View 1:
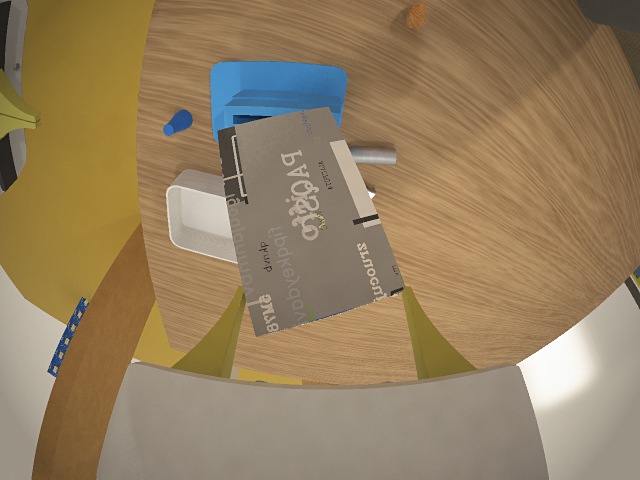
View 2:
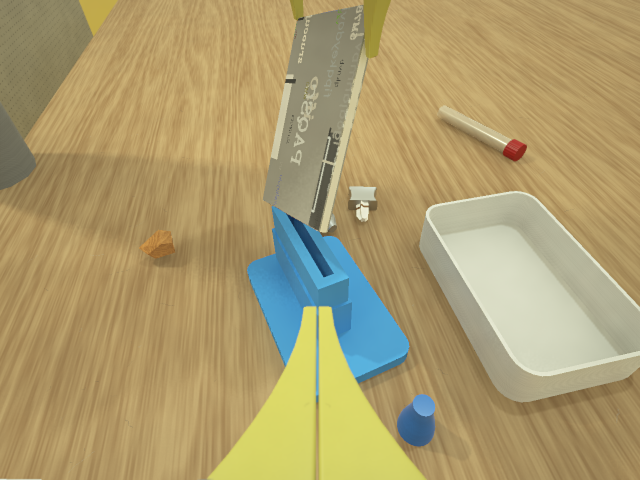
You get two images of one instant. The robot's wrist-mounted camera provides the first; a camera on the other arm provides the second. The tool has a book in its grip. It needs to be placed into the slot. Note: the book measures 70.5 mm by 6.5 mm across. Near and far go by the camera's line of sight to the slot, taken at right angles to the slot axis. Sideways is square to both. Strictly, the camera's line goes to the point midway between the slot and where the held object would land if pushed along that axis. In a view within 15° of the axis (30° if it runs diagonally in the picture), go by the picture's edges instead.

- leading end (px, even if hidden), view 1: [273, 119]
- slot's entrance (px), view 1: [279, 121]
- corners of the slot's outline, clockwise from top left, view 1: [232, 114], [329, 121], [328, 130], [233, 123]
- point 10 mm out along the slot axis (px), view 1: [277, 125]
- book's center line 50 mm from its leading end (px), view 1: [293, 183]
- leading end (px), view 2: [291, 214]
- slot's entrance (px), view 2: [306, 238]
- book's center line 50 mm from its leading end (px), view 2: [308, 135]
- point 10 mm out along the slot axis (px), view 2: [305, 228]
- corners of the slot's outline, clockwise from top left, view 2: [283, 209], [292, 206], [334, 273], [323, 277]
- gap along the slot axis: 26.0 mm
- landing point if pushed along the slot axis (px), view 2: [294, 242]
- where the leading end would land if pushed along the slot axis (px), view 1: [280, 109]
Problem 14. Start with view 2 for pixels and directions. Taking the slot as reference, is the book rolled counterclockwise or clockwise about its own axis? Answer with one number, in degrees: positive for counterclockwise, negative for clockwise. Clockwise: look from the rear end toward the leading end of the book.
7
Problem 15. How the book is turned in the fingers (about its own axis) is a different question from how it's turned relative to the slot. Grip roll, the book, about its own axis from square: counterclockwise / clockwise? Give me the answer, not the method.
clockwise
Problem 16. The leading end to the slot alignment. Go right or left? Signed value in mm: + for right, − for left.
8.4
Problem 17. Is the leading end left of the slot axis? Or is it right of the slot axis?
left
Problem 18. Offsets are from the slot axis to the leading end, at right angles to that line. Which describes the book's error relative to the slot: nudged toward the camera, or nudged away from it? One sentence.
It's nudged toward the camera.
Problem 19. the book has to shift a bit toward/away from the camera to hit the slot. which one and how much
away, 2.8 mm
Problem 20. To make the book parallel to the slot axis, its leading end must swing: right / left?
right
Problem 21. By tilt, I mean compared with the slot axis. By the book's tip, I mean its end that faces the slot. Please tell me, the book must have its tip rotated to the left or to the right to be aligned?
To the right.
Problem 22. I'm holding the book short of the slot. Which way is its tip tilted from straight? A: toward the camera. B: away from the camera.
A
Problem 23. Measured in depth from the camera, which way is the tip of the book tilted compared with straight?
Toward the camera
